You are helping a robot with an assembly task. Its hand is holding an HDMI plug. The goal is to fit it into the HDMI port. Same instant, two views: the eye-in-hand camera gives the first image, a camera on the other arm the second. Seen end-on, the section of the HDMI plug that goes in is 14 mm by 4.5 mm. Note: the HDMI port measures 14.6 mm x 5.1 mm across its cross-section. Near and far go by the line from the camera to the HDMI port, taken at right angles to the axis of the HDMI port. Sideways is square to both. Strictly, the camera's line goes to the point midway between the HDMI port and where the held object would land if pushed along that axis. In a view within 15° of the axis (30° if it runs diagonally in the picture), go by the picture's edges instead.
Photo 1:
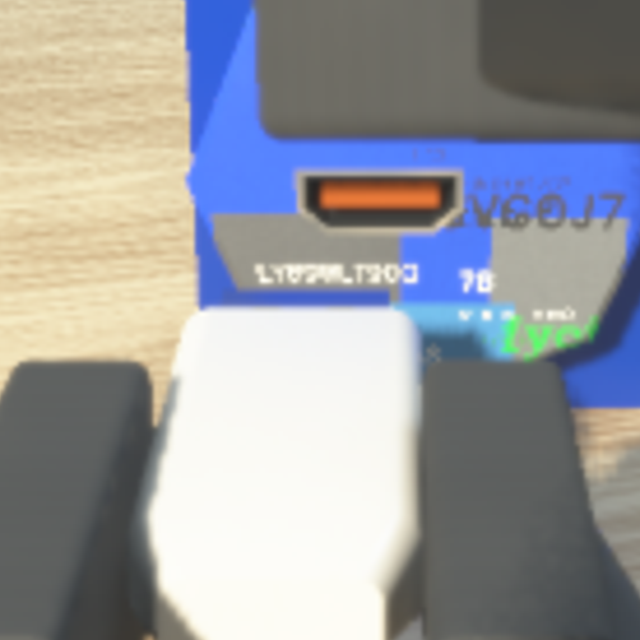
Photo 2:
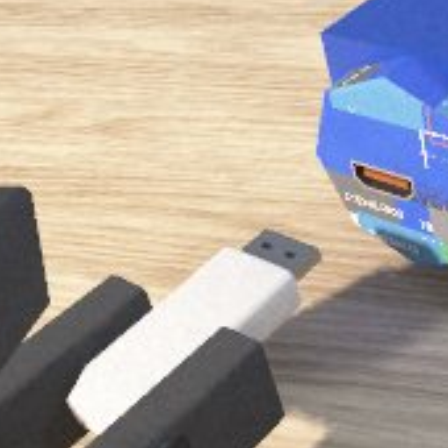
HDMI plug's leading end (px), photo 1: (306, 313)
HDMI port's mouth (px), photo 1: (379, 201)
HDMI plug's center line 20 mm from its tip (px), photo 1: (294, 415)
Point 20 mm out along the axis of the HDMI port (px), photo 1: (377, 274)
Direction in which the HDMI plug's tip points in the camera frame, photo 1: [0.00, -0.40, 0.92]
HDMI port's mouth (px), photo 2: (383, 181)
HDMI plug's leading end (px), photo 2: (295, 246)
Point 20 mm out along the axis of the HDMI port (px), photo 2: (319, 238)
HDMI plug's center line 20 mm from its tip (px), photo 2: (223, 311)
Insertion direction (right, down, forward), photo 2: [0.57, -0.54, 0.62]
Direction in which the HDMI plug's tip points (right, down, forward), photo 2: [0.57, -0.55, 0.61]
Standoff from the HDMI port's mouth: 21.2 mm
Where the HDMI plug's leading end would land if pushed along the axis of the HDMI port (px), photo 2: (363, 186)
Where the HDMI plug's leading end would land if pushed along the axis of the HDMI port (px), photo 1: (317, 232)

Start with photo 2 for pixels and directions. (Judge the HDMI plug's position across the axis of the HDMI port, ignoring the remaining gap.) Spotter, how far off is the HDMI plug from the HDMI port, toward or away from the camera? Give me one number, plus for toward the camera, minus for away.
-6.5 mm

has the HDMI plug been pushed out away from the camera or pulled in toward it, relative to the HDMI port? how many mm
pushed out away from the camera, 6.5 mm

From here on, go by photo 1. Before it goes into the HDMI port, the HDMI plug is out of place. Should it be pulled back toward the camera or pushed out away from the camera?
Pulled back

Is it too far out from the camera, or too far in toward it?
Too far out from the camera, 3.6 mm.
